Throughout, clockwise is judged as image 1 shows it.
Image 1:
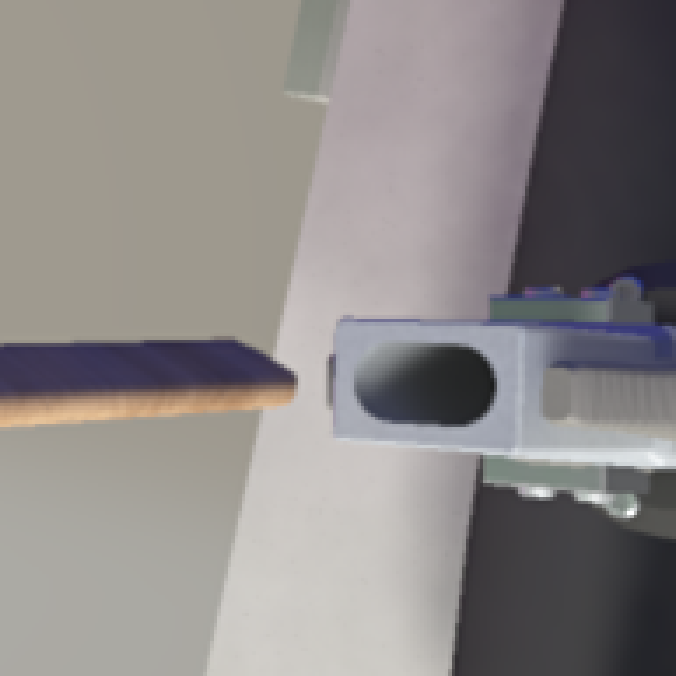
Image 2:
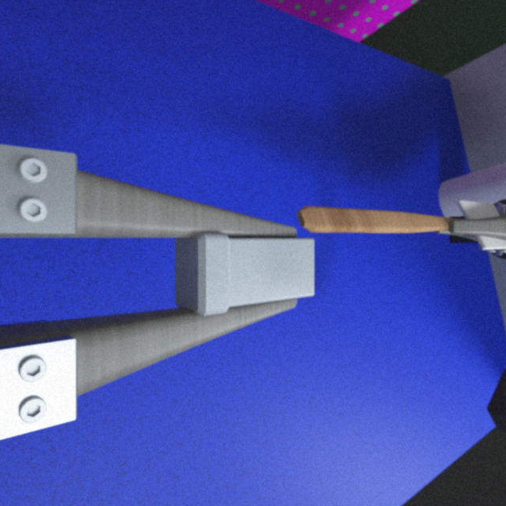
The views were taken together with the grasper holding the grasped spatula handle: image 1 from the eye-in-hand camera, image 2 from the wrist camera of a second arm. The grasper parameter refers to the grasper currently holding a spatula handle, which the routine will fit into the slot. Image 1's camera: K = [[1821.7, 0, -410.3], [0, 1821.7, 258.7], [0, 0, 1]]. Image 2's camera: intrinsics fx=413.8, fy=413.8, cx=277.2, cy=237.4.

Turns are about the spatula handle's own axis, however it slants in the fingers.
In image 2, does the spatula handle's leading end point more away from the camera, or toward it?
toward

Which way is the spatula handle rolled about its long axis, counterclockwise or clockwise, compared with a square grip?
clockwise

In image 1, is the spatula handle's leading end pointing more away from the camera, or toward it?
away

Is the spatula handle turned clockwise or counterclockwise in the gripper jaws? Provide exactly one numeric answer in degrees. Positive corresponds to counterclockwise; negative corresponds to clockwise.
-29
